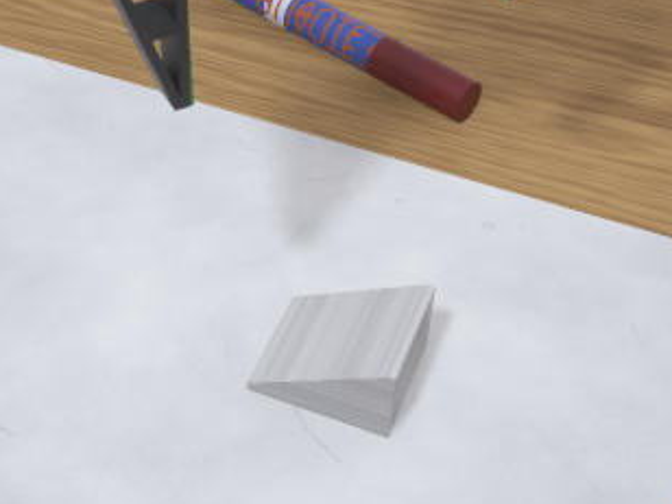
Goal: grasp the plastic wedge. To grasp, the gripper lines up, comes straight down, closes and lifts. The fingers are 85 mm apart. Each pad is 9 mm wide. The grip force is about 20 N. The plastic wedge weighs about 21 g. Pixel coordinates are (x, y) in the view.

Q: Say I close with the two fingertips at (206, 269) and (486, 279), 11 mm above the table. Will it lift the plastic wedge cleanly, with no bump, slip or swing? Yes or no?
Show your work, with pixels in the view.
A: Way in: clear.
Between the pads: nothing. They close 3 mm to the side of it.
Answer: No
